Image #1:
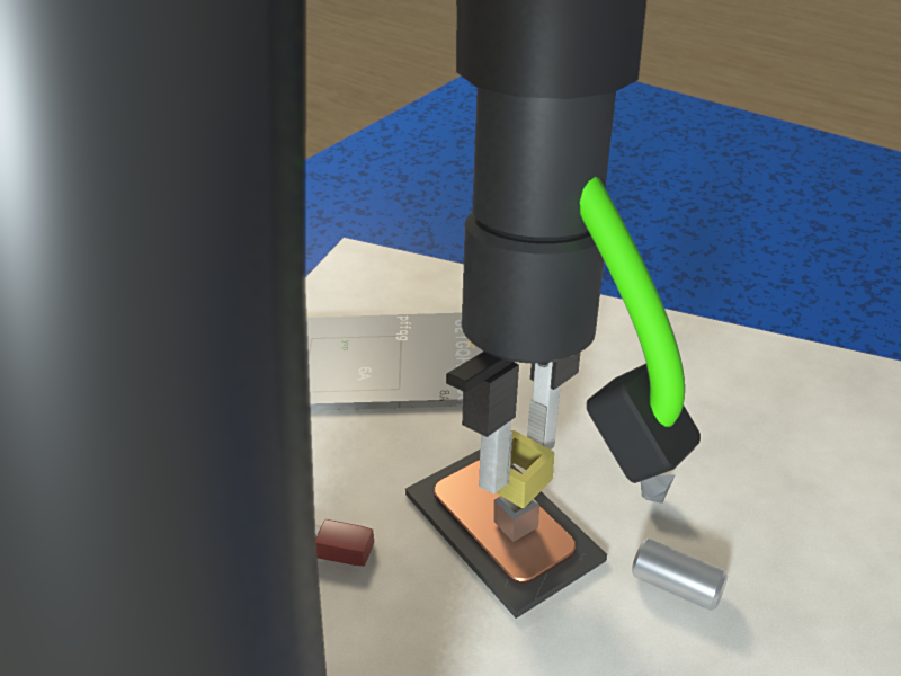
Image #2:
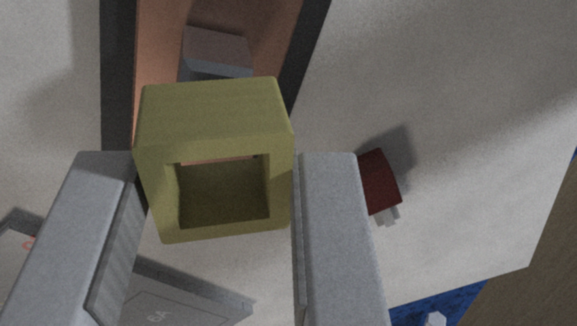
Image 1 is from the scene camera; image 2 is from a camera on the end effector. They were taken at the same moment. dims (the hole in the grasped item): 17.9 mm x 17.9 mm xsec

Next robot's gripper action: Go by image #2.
Twist the grasped item 15 degrees clockwise, as seen from its back end. Then slide it straight on.

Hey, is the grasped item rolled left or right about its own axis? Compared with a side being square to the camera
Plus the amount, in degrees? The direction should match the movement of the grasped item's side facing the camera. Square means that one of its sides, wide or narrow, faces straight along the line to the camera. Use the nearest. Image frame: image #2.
1 degree left

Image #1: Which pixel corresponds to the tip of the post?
(516, 499)

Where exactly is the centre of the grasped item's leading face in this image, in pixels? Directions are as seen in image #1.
(517, 481)

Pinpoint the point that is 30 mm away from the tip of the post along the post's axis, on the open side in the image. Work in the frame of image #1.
(518, 458)

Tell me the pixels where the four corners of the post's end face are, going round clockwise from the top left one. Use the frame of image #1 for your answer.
(499, 497), (518, 486), (534, 501), (514, 512)

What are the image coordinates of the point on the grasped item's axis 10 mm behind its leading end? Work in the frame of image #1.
(517, 467)

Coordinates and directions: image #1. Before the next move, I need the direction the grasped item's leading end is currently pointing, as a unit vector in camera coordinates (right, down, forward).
[0.02, 0.78, 0.62]

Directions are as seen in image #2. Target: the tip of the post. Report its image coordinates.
(214, 97)

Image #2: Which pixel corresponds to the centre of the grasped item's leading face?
(216, 132)

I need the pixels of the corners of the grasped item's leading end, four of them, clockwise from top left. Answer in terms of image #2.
(140, 84), (276, 74), (275, 168), (165, 180)

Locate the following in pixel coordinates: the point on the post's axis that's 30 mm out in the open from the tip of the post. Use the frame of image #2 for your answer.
(222, 185)

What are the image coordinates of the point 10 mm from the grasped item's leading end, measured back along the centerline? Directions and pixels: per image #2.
(219, 162)

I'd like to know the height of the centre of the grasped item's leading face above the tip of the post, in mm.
13.7

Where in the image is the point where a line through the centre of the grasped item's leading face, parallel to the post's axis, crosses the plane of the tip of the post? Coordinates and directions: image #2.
(213, 97)

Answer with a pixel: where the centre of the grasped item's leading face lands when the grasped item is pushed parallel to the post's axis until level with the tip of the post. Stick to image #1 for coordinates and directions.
(517, 499)
